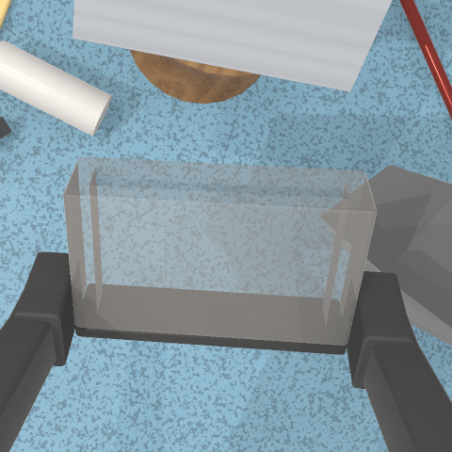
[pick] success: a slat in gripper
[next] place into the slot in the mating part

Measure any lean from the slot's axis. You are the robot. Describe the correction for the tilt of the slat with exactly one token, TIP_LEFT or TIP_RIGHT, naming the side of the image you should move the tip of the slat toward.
TIP_RIGHT
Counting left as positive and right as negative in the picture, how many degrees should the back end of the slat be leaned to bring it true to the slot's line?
9°
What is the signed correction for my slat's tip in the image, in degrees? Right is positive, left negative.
9°
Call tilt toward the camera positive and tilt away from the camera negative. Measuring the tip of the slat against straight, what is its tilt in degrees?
-16°
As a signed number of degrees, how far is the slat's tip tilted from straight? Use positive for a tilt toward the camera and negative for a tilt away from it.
-16°
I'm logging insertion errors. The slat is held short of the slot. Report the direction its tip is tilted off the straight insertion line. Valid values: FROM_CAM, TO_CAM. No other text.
FROM_CAM
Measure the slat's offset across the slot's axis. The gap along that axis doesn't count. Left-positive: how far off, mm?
2.3 mm
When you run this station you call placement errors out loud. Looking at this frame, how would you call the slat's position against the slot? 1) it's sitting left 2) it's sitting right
1
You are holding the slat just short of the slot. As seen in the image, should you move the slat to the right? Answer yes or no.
Yes
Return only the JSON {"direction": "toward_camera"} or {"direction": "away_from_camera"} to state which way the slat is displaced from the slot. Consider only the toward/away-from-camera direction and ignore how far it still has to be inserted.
{"direction": "toward_camera"}
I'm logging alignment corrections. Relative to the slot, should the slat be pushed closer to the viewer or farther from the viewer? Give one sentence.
It should be pushed farther from the viewer.
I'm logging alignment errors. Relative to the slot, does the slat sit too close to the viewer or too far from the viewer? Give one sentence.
It sits too close to the viewer.
